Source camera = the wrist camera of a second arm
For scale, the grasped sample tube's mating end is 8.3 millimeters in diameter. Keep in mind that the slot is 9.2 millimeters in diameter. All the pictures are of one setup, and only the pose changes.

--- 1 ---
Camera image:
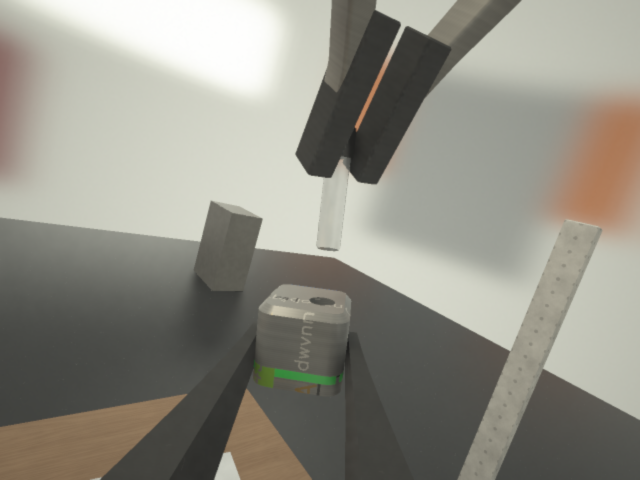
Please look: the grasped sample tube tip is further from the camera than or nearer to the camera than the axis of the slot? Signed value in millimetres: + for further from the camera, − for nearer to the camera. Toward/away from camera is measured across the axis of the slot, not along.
0.0

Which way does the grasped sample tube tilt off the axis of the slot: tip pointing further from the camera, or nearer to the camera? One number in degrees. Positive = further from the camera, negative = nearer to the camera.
0

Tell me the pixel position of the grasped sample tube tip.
x=328, y=249

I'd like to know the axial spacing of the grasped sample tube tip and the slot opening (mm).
18.6

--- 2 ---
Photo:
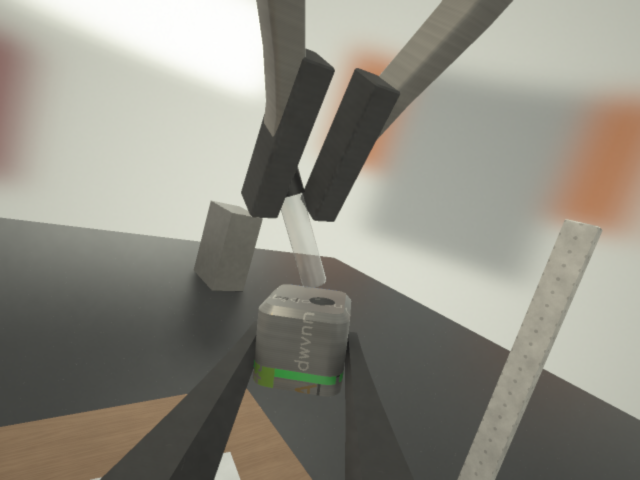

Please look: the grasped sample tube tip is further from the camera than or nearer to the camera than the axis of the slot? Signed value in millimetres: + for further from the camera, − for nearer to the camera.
-2.2

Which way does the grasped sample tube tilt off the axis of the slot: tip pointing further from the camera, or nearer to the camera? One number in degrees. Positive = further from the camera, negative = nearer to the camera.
5

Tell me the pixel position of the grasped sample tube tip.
x=314, y=284

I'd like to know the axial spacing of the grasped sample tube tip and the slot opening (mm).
6.5

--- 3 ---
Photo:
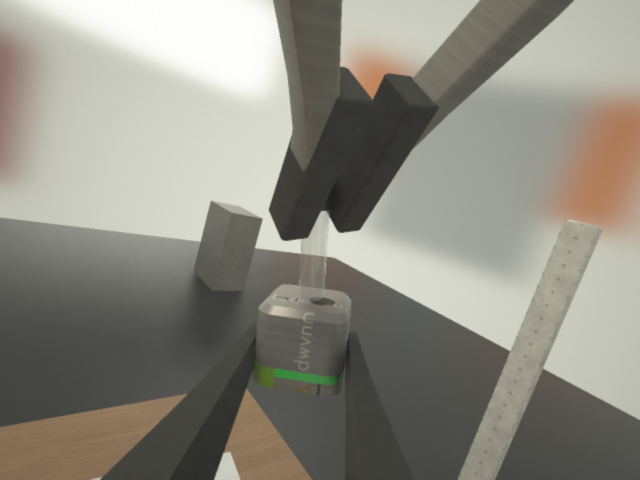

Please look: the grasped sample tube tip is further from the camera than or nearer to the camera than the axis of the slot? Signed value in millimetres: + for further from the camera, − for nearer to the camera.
-4.3

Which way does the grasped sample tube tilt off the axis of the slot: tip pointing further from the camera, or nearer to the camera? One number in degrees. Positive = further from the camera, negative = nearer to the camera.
14

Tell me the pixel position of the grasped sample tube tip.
x=311, y=295

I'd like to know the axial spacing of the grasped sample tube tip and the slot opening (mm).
2.9

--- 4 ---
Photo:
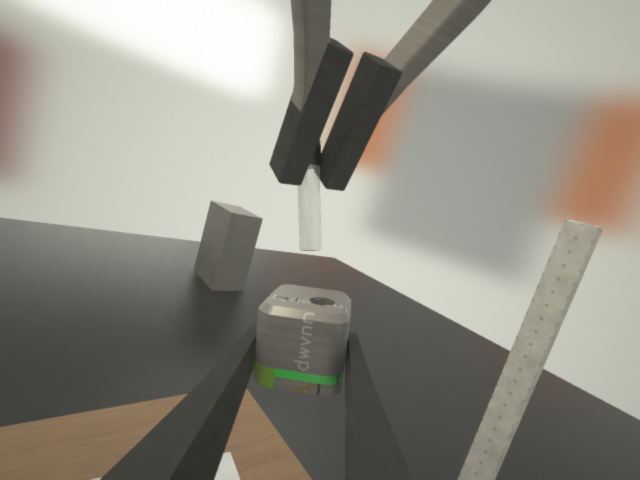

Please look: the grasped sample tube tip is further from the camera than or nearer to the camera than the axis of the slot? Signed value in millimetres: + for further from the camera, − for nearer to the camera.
9.6

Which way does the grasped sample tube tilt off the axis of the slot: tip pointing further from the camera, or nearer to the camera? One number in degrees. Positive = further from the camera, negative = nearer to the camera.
-6

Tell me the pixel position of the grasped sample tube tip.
x=310, y=250

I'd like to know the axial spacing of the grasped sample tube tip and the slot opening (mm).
15.9

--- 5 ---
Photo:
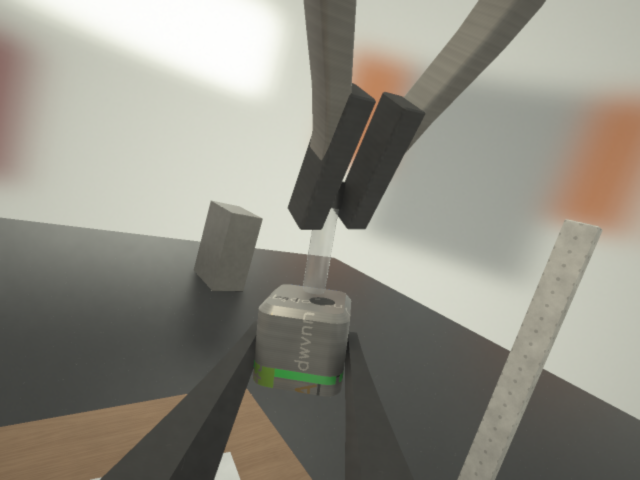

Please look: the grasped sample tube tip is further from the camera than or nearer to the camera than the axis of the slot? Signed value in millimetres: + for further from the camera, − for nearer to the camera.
5.5

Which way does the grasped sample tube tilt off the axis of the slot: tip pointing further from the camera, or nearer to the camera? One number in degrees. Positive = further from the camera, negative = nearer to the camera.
-1

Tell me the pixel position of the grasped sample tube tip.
x=313, y=291

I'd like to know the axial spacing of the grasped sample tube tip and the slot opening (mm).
1.7

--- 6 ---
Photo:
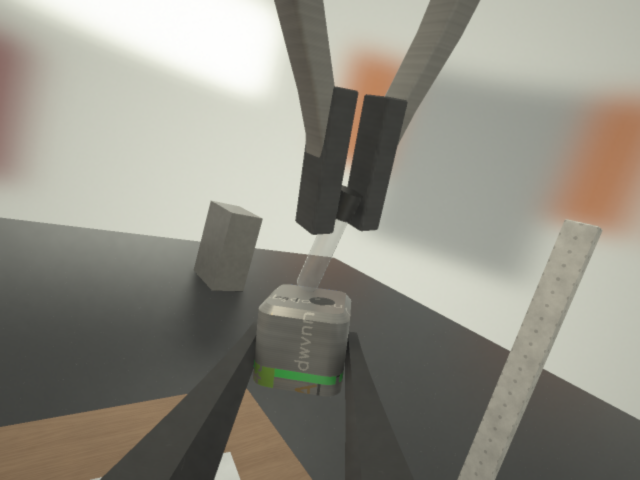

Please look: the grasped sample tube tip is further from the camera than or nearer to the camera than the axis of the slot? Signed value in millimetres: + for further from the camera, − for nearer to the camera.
12.0

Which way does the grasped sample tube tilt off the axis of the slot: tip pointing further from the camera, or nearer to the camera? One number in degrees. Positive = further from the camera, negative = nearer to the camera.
15

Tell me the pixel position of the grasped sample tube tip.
x=306, y=286

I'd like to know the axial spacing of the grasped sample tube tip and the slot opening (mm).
1.6

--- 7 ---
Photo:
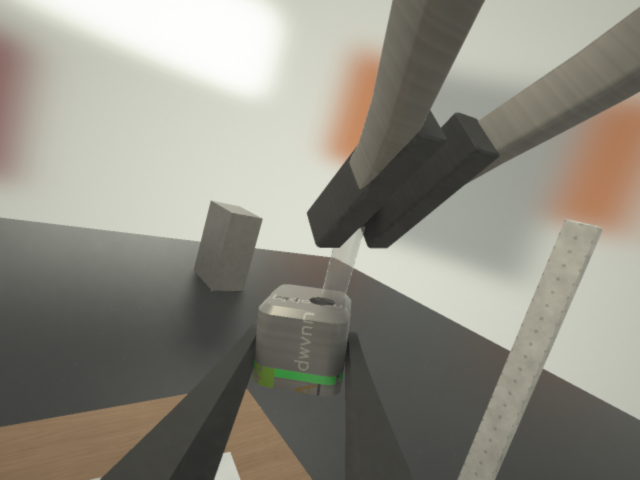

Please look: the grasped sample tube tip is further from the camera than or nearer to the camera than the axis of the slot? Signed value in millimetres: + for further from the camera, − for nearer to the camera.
2.0

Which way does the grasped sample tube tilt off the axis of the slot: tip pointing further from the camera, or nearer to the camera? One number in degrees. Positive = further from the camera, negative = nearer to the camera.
21

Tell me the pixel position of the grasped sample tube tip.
x=333, y=296

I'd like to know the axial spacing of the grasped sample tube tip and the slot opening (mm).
1.5

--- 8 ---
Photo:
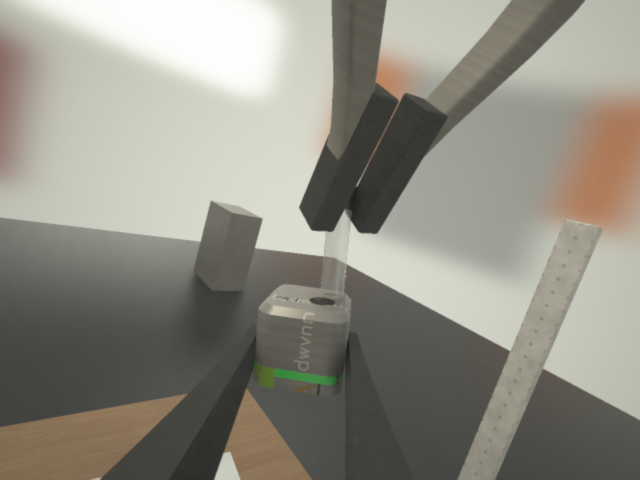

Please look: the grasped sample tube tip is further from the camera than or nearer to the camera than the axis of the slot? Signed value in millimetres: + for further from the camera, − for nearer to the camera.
2.0

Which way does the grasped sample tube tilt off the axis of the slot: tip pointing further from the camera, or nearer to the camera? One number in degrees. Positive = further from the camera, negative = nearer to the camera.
-2

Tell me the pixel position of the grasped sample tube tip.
x=331, y=296

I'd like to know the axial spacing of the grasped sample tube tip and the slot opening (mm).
1.7
